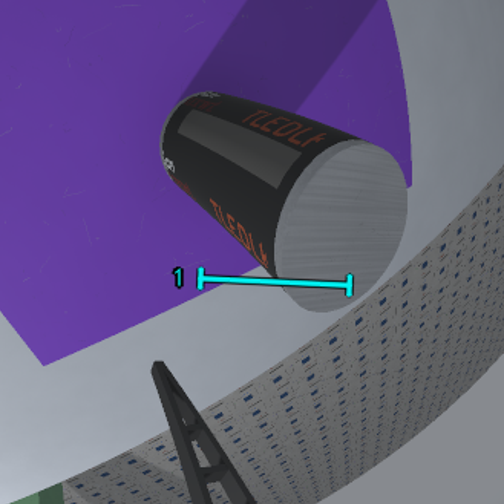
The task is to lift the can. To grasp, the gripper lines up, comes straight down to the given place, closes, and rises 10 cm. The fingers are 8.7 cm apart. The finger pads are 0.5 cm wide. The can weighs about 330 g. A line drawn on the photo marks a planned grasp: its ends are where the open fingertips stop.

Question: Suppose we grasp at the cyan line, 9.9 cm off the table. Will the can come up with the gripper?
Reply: No
